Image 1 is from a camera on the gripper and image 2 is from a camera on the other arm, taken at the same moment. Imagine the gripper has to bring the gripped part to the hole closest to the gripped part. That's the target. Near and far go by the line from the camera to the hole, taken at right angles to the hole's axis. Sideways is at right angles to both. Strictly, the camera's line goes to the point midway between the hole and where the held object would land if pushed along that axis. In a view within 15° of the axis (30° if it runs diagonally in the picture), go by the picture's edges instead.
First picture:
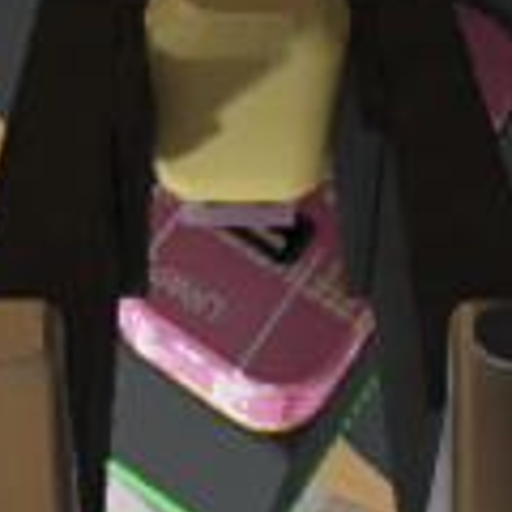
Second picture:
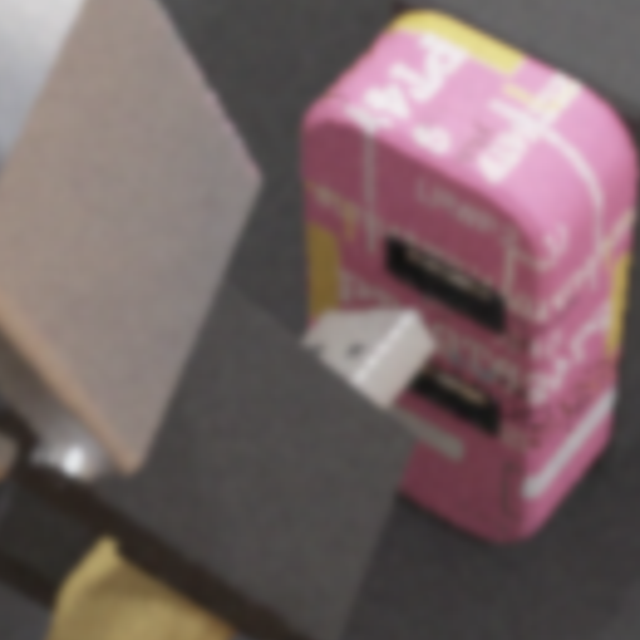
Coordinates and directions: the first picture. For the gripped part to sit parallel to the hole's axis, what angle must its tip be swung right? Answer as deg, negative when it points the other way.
-2

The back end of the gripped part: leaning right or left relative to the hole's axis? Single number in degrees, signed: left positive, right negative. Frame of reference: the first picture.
2

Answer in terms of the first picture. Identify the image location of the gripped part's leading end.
[237, 206]

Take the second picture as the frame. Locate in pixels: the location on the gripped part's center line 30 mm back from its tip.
[195, 553]

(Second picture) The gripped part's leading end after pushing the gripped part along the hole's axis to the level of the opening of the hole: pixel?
[445, 256]

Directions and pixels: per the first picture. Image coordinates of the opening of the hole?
[253, 214]

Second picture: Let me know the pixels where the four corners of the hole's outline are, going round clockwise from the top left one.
[392, 239], [499, 297], [497, 329], [392, 272]

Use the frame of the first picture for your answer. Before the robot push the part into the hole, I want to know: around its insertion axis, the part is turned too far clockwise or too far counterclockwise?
Too far counterclockwise

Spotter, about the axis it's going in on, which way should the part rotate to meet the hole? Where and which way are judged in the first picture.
Clockwise

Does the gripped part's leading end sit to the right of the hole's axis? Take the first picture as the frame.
No

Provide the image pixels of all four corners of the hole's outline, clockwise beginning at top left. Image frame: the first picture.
[221, 170], [310, 227], [286, 260], [197, 201]

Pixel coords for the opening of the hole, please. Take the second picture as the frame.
[445, 284]

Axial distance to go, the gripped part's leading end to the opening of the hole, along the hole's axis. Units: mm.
11 mm

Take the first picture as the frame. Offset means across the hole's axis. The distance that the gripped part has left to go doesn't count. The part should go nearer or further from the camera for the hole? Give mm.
Further, 4 mm.

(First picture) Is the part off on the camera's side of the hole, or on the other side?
the camera's side

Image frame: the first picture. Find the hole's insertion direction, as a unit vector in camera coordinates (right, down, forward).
[-0.04, 0.49, 0.87]

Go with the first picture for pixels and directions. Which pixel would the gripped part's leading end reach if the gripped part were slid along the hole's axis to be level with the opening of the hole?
[233, 242]

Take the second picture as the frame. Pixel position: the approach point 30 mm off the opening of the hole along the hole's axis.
[259, 492]

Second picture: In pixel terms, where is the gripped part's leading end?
[381, 327]

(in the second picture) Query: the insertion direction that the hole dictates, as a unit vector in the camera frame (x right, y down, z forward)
[0.55, -0.67, 0.50]

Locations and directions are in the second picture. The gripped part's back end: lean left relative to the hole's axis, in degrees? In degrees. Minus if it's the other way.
-2

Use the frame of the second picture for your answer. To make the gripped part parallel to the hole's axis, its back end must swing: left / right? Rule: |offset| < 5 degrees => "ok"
ok
